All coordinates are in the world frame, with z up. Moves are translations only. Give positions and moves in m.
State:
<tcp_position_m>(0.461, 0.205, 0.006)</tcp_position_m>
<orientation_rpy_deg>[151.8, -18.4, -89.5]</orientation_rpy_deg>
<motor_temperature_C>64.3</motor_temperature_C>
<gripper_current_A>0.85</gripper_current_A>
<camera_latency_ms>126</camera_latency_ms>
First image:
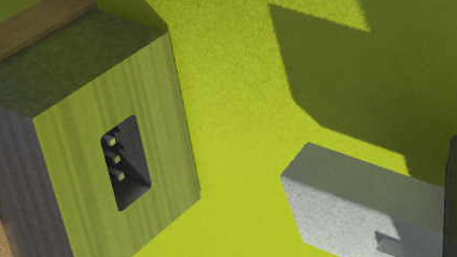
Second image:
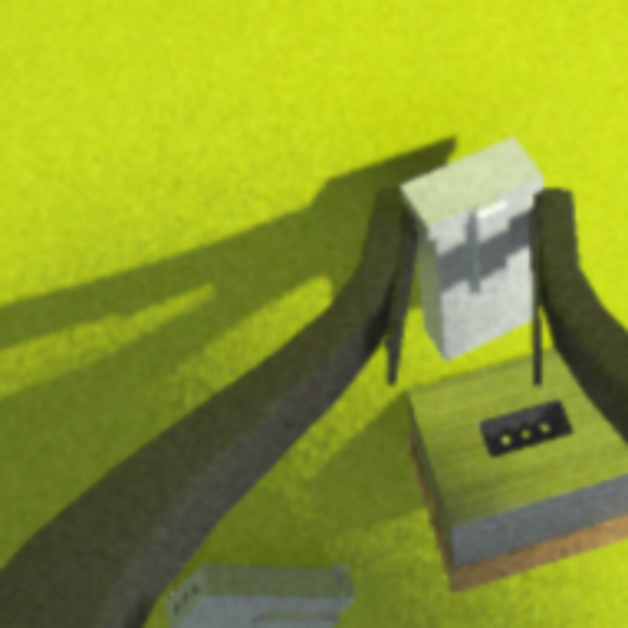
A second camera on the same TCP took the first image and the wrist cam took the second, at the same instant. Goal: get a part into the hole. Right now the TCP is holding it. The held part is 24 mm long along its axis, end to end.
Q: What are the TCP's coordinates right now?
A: (0.461, 0.205, 0.006)

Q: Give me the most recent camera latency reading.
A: 126 ms

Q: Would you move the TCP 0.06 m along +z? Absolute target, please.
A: (0.461, 0.205, 0.066)
